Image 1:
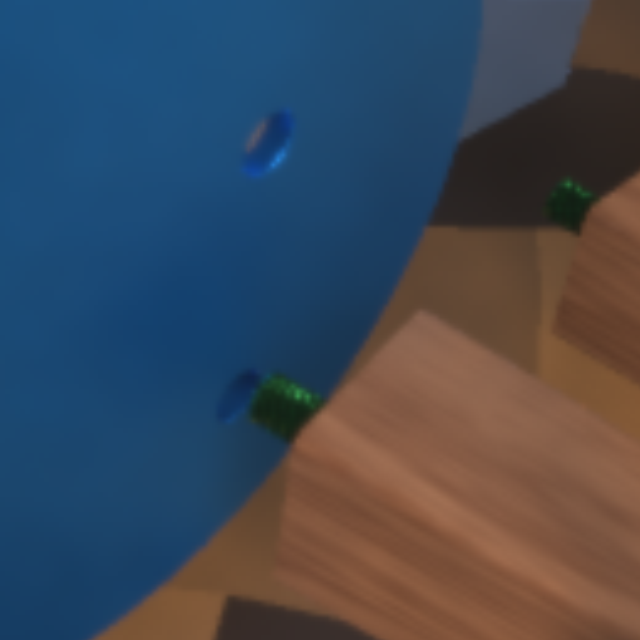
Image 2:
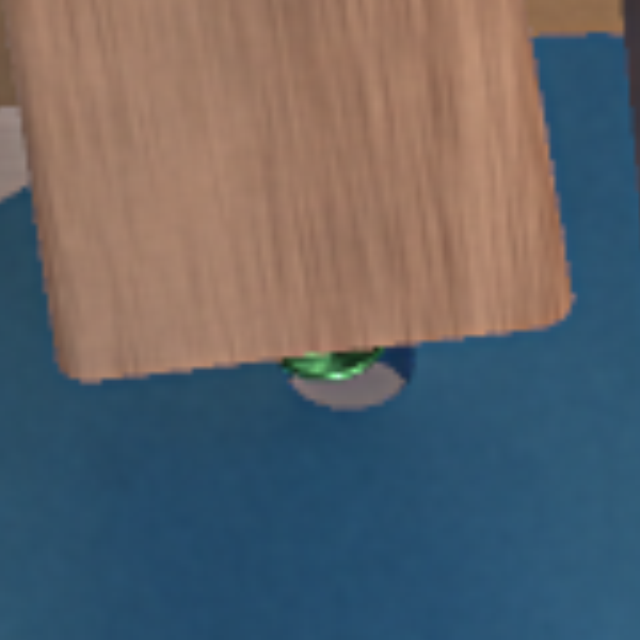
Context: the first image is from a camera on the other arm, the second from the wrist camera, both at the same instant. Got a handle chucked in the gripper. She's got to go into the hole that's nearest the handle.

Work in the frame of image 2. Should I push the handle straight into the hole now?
No. Swing the handle's rear end 7° right, pivoting on its leading end. Shift the handle 1.2 mm right and 1.9 mm away from the camera. Then push it straight in.
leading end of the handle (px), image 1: [263, 396]
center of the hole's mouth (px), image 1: [238, 396]
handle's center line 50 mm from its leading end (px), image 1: [597, 593]
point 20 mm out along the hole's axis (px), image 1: [349, 480]
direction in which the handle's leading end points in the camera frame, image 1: [-0.77, -0.46, 0.44]
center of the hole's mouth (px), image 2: [347, 357]
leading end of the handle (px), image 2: [329, 339]
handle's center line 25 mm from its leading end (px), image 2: [281, 32]
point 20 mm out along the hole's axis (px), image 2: [350, 115]
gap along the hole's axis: 3.4 mm
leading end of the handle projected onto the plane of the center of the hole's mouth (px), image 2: [329, 379]
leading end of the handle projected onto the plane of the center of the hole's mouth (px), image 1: [245, 382]
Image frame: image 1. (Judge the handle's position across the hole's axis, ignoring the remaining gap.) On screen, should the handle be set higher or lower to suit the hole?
lower
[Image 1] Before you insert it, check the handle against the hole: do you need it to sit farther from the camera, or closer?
Farther
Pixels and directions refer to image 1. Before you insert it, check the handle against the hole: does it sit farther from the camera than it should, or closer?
Closer
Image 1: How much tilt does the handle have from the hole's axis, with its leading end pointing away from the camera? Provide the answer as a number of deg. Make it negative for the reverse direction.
-4
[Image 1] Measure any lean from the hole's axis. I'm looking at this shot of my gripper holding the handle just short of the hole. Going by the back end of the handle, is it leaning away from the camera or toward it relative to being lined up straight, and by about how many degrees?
Away from the camera, 4°
